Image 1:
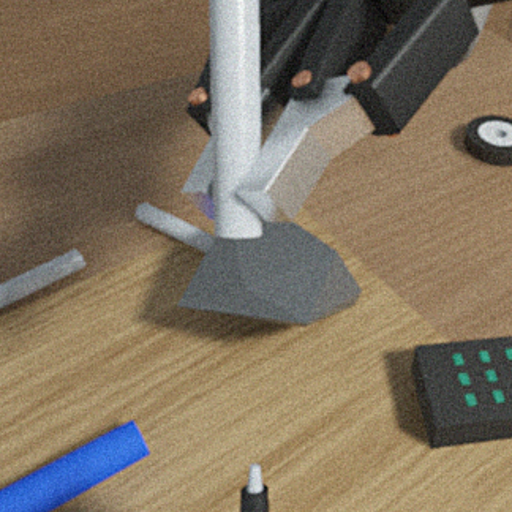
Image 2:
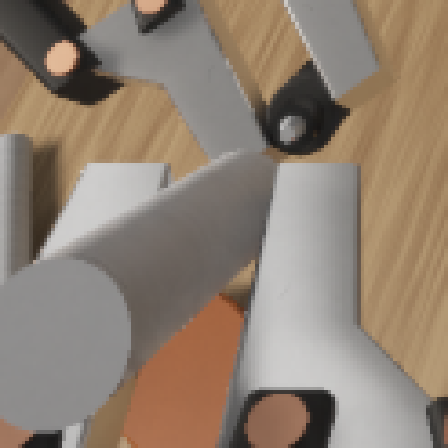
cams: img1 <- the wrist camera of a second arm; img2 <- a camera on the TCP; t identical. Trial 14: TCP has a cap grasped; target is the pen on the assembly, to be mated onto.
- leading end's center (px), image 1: [238, 236]
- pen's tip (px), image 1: [254, 465]
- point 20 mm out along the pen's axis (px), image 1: [255, 375]
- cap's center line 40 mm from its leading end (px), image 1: [234, 43]
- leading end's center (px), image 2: [241, 202]
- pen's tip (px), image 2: [287, 134]
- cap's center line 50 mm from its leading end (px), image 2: [75, 326]
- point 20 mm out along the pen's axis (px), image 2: [261, 164]
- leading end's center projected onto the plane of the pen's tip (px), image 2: [311, 118]
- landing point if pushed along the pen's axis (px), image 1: [237, 465]
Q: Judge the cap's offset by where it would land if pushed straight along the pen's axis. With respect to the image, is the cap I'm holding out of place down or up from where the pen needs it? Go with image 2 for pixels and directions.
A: up
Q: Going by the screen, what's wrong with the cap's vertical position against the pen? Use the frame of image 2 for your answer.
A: It's high
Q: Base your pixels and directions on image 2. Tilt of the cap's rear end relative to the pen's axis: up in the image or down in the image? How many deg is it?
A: up, 3.3 degrees
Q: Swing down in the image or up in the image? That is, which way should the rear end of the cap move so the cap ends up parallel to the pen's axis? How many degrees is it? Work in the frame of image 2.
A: down, 3.3 degrees
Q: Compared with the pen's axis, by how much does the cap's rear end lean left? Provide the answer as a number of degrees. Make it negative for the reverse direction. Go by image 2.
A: 2.0
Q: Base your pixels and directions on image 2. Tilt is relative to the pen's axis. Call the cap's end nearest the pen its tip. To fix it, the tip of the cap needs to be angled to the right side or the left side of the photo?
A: It needs to be angled to the left side.
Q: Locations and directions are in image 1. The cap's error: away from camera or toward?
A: Away from the camera.
